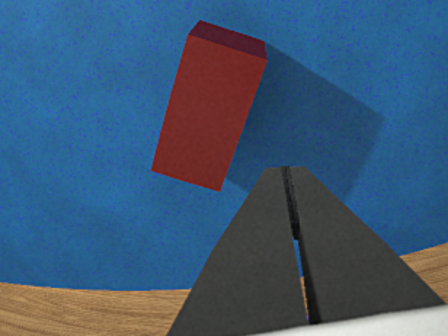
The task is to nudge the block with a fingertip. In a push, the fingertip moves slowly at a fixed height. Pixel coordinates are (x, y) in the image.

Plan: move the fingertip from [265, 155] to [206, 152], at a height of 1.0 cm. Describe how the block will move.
It slides, and turns clockwise by about 30° (seen from above).
